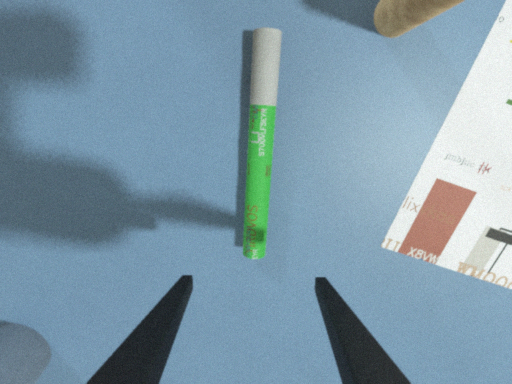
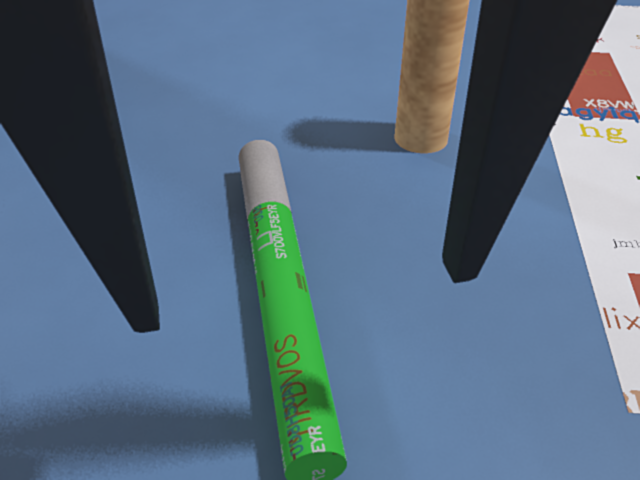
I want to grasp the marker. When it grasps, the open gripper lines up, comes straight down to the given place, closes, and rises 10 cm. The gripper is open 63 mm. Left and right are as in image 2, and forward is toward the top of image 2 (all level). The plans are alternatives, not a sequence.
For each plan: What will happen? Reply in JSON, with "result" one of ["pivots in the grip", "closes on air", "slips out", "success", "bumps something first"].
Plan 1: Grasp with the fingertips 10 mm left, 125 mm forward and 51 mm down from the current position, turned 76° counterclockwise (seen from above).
{"result": "bumps something first"}
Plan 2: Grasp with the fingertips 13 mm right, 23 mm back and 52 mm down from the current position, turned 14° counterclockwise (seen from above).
{"result": "closes on air"}
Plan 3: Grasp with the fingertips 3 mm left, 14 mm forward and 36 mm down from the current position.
{"result": "closes on air"}
